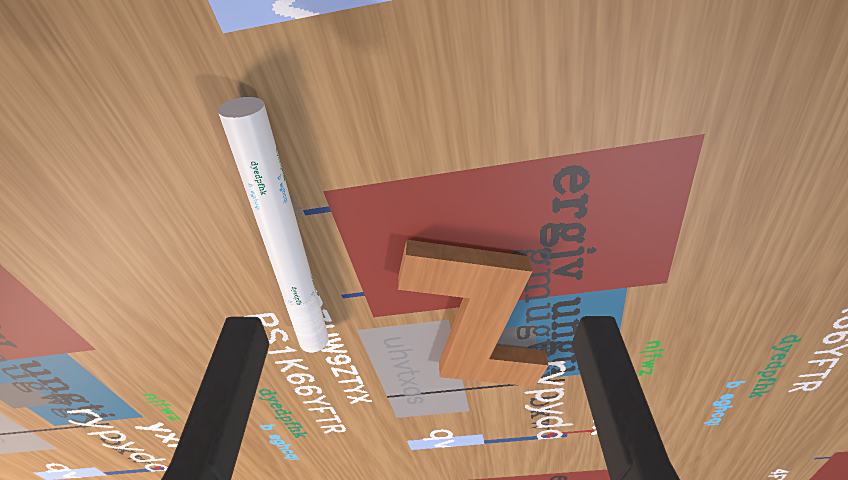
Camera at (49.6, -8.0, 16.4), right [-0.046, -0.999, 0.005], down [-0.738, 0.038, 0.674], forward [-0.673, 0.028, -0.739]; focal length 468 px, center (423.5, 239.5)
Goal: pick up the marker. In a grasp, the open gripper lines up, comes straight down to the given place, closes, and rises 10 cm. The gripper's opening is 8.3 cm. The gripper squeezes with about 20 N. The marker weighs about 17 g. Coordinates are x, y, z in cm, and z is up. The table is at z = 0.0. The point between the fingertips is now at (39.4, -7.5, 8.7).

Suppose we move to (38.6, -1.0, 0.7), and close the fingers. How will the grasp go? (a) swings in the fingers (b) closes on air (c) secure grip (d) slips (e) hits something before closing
c

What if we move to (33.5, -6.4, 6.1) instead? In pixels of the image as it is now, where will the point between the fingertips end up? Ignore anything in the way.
(401, 367)

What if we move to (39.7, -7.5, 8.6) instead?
(420, 318)
